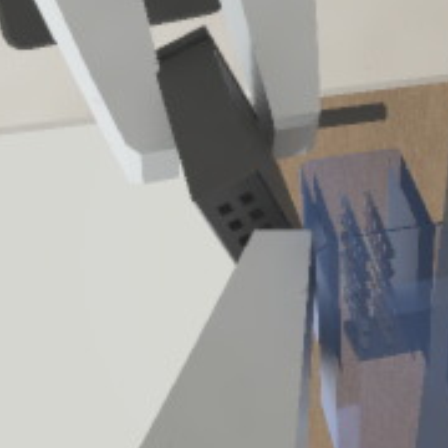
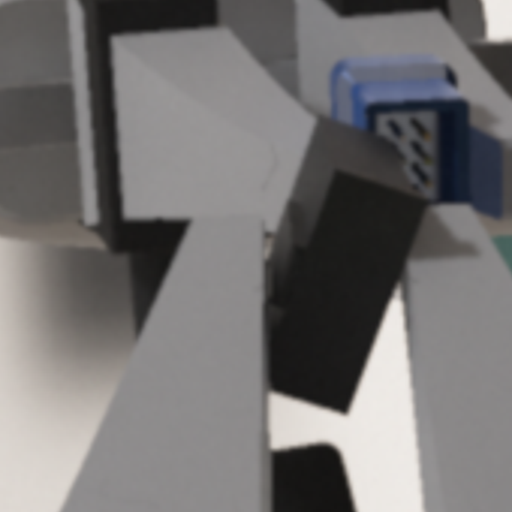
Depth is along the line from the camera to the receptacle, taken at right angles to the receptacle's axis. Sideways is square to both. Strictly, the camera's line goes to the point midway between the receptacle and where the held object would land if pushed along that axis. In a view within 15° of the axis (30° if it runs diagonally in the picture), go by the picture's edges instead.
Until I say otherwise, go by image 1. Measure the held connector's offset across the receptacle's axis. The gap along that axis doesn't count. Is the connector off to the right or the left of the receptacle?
It's off to the left.
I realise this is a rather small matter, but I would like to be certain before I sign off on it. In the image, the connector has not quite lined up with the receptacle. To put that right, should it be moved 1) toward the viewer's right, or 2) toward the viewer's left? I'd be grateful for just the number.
1
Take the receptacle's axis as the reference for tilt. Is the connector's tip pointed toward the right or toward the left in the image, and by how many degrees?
Toward the right, 2.2°
